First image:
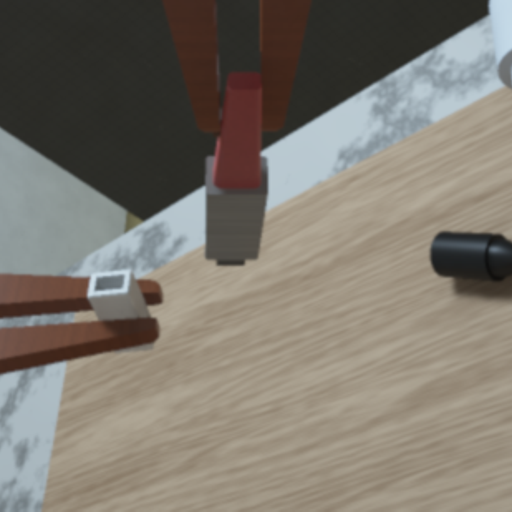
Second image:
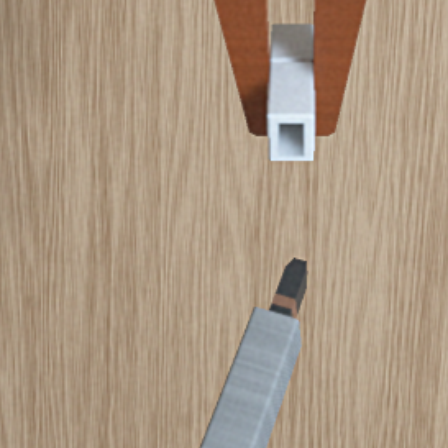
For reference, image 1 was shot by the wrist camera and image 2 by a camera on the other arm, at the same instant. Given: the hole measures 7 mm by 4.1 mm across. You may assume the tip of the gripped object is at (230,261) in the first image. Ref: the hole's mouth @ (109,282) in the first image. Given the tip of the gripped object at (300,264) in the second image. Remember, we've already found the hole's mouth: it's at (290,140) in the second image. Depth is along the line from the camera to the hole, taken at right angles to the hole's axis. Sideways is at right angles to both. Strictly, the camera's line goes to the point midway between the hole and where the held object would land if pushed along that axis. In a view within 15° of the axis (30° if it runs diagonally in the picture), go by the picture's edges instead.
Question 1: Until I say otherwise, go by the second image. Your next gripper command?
Tilt the gripped object's rear end 18° right and 13° towards the camera, pivoting on its tip. Move the gripped object 1.8 mm left and 28.6 mm towards the camera. Then slide it straight in.

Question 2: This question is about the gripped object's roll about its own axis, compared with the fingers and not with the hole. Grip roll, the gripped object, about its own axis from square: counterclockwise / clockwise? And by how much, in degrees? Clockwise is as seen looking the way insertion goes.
0°
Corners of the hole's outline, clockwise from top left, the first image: (96,277), (125,273), (123,288), (93,291)
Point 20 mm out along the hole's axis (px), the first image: (84,226)
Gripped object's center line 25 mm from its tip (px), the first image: (233,219)
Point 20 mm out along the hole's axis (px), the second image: (289,242)
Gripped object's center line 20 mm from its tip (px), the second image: (261,373)
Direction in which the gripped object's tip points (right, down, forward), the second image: [0.32, -0.77, 0.56]
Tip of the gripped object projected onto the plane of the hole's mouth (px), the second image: (300,259)
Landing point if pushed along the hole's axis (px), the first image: (231,265)

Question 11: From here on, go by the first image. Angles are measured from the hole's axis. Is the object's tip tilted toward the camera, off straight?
No.

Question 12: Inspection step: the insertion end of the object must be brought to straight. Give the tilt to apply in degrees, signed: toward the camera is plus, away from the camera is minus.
22°
